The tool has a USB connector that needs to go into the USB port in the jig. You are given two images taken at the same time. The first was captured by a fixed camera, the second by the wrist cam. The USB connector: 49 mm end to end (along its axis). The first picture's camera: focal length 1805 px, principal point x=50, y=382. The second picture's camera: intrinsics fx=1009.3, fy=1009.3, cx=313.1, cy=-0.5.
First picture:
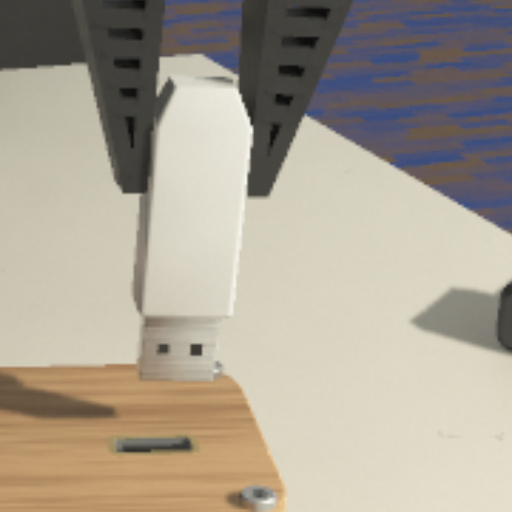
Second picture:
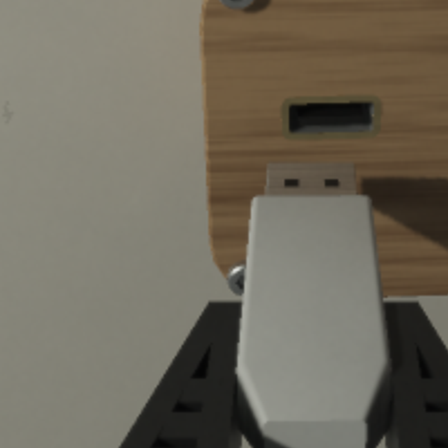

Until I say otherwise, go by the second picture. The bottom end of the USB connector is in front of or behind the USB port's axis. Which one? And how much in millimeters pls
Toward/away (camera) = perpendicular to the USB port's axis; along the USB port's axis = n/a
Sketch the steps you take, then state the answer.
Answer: The second picture: tip at x=311, y=176, USB port at x=331, y=117
The first picture: tip at x=174, y=375, USB port at x=153, y=444
Let g be the gap along the axis, d the offset away from the second picture's camera, and s the offset to the right in the second picture
s ≈ -3.9 mm
In the second picture it looks 7.5 mm out along the axis: 0.47 g + 0.88 d + 0.02 s = 7.5
In the first picture it looks 11.2 mm out along the axis: 0.9 g + 0.43 d - 0.12 s = 11.2
Solving: g = 10.5 mm, d = 3.0 mm
=> 3.0 mm behind
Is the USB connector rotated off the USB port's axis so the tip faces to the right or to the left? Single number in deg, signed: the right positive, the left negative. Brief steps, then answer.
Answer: Tip at x=311, y=176
30 mm back along its center line: x=313, y=315
If it were straight, that would be at x=326, y=318
The difference has a component of 12.5 px to the left
At about 9.1 px/mm, that's 12.5 / 9.1 = 1.4 mm
Its tail end leans asin(1.4 / 30) = 3° that way, so its tip points to the right
=> 3
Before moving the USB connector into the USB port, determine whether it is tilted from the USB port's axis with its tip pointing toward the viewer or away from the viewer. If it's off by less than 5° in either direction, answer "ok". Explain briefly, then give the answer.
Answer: If it were straight, the USB connector would be seen about 31° from end-on
It's seen about 30° from end-on
Its tail end leans 31 - 30 = 1° toward the viewer, so its tip points away from the viewer
=> ok
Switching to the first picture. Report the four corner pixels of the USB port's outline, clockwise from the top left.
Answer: x=113, y=439, x=188, y=437, x=193, y=450, x=117, y=452
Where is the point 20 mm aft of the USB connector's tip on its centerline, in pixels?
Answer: x=185, y=260
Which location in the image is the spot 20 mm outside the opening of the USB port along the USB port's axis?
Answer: x=157, y=330
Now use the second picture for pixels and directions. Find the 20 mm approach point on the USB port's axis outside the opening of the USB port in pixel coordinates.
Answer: x=342, y=191
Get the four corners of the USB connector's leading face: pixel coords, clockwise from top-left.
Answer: x=267, y=161, x=355, y=161, x=354, y=190, x=267, y=190
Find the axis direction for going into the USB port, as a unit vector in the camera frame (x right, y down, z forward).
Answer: [-0.06, -0.36, 0.93]
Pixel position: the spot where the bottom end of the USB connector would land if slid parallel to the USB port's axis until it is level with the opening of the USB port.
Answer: x=307, y=138
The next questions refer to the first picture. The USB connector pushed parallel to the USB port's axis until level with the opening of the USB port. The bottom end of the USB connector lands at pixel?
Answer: x=171, y=435
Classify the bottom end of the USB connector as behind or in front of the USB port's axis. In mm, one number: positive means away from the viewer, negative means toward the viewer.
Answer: 3.8
